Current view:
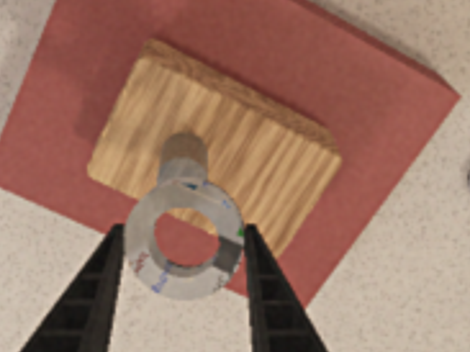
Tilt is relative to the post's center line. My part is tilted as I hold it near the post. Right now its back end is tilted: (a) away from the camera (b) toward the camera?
b
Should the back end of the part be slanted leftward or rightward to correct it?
It should be slanted rightward.
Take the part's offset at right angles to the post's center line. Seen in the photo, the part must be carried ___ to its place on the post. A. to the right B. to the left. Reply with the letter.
B
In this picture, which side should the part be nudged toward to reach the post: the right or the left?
It should be nudged toward the left.
